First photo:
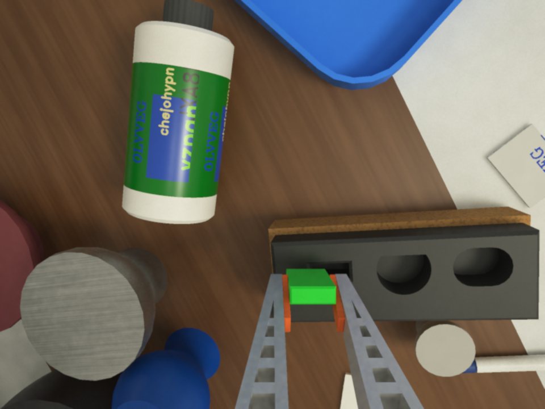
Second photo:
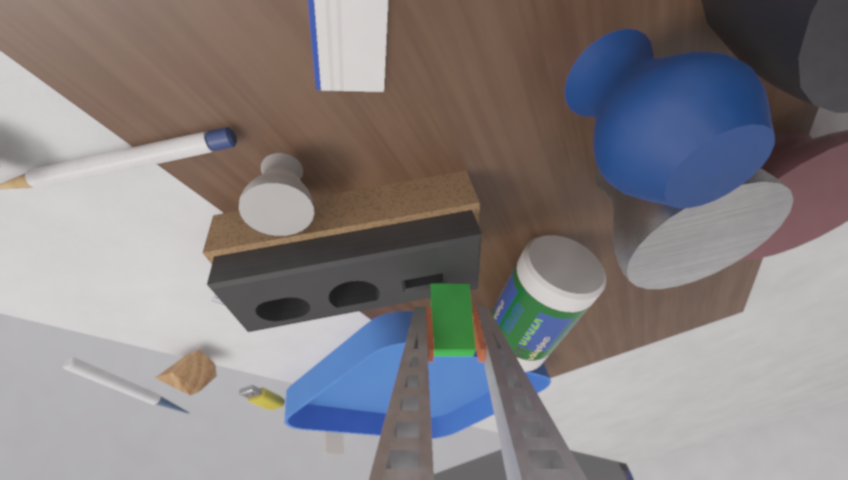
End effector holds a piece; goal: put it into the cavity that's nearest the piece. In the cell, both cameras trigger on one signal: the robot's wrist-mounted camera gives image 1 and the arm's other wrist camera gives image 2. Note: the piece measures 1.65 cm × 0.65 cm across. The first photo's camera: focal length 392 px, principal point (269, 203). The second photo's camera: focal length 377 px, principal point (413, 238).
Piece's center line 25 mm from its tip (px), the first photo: (311, 292)
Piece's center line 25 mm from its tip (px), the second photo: (452, 341)

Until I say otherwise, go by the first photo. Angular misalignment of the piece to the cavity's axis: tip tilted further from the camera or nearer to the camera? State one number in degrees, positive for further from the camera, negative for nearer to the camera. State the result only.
7

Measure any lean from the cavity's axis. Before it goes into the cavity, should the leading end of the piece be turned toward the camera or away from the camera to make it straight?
toward
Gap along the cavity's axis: 4.0 mm

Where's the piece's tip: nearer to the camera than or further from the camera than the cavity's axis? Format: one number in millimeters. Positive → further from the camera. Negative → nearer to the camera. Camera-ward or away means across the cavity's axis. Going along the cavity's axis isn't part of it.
1.9

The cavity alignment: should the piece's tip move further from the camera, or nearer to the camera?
Nearer
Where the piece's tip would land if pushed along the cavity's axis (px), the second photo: (447, 278)
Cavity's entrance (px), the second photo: (424, 283)
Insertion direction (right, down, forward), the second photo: [-0.16, -0.72, 0.67]
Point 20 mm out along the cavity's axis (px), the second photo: (433, 322)
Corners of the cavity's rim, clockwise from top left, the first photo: (309, 265), (348, 263), (349, 279), (310, 280)

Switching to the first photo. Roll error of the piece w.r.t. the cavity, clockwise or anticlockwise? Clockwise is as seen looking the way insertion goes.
Clockwise
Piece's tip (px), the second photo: (449, 286)
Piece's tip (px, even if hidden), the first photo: (305, 276)
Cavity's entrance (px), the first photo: (329, 272)

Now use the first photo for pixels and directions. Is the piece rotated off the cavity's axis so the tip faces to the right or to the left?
Left

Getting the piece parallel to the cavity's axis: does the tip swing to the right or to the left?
Right
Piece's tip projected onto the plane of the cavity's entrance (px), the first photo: (306, 272)
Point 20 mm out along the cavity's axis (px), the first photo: (328, 289)
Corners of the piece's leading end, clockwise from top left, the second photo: (432, 283), (467, 283), (466, 289), (431, 289)
